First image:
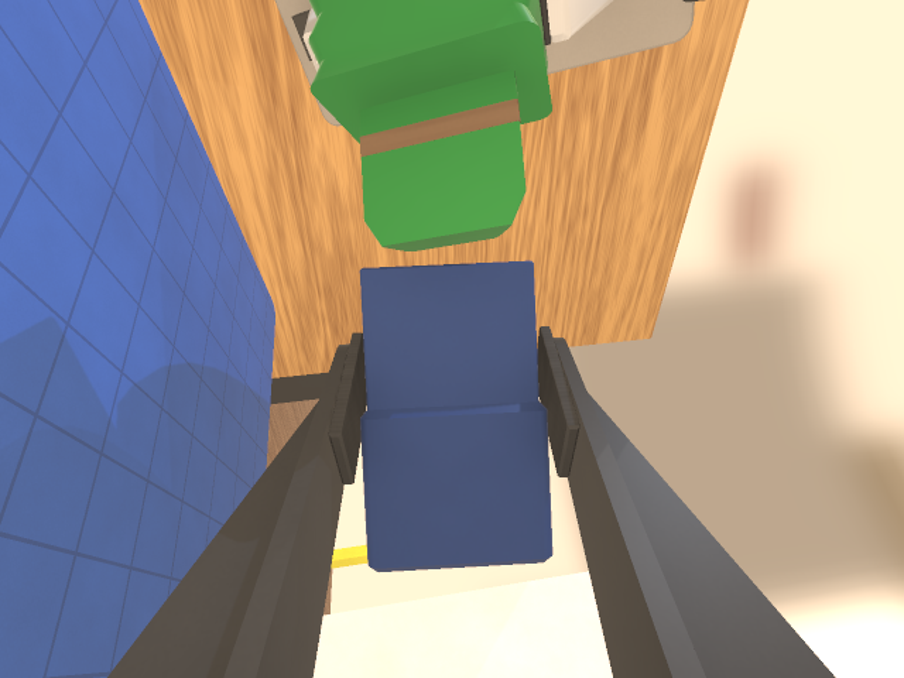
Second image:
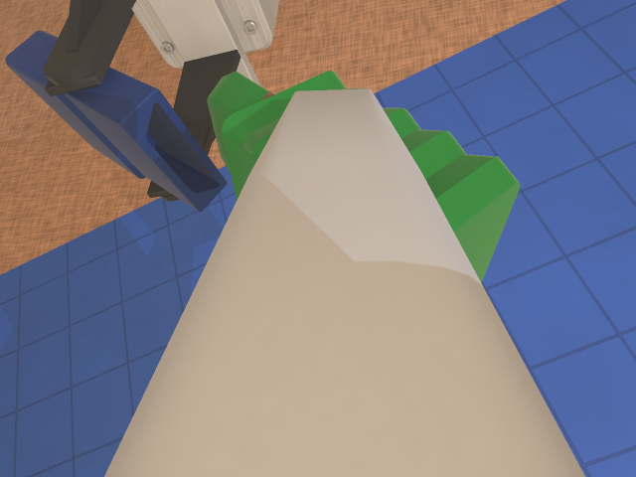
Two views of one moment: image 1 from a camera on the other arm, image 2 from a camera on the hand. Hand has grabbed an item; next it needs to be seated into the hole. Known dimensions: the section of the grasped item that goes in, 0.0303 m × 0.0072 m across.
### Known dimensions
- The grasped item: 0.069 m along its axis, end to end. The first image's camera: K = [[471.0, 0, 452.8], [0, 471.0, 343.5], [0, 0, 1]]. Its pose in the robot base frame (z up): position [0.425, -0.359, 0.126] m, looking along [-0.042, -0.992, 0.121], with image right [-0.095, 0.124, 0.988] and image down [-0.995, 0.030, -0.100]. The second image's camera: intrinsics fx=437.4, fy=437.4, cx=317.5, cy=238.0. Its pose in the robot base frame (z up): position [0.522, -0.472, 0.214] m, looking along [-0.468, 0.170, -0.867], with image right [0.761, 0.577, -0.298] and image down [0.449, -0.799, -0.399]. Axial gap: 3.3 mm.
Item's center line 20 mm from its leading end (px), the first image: [441, 137]
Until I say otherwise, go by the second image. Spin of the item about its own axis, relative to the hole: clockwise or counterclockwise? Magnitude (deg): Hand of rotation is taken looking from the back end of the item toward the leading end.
18° clockwise
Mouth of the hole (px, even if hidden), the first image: [446, 267]
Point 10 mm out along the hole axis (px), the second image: [207, 172]
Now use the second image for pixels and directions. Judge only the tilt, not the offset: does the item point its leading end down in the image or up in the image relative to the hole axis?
Up
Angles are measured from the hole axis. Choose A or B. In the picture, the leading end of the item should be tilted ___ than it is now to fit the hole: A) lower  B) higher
A
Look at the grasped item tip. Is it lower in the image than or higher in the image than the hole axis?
Higher
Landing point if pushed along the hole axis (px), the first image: [449, 259]
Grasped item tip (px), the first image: [448, 240]
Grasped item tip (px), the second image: [224, 126]
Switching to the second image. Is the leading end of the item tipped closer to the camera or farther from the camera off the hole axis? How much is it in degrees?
2° farther
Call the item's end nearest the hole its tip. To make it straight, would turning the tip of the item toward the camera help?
Yes
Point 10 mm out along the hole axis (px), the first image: [444, 219]
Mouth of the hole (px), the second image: [182, 158]
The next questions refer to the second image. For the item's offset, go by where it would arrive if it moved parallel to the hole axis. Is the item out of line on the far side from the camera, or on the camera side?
On the far side from the camera, 4 mm.
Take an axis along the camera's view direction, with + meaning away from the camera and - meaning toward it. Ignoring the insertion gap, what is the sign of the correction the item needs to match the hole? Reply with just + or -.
-
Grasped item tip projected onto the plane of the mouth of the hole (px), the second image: [215, 122]
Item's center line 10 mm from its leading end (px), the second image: [246, 143]
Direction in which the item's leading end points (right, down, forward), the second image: [-0.65, -0.55, 0.53]
